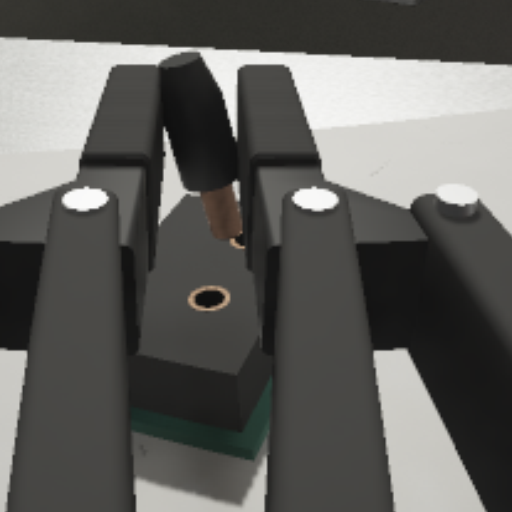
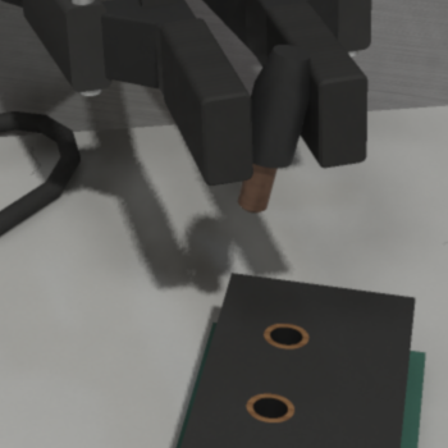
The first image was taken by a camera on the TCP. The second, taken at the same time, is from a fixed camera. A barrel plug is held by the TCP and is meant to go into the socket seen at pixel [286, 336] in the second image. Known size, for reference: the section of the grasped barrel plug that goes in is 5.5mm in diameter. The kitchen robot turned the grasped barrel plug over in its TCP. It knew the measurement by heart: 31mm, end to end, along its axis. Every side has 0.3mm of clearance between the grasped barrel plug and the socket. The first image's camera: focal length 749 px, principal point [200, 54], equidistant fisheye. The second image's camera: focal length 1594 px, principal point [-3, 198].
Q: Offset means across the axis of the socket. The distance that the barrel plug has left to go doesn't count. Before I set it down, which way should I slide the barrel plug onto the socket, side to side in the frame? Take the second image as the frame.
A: Right
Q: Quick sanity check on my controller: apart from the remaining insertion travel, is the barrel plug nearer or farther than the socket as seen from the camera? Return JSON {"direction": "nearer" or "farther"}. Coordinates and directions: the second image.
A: {"direction": "farther"}
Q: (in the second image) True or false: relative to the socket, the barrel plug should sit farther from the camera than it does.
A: False
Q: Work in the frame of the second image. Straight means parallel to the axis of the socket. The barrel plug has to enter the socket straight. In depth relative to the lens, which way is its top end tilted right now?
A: Away from the lens
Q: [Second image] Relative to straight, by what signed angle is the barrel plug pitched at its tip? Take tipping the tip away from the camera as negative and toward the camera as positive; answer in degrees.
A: +2.5°
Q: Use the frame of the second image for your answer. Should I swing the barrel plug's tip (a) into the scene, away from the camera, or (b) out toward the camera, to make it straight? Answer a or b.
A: a
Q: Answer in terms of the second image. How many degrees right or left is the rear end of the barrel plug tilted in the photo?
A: 9.0° right.
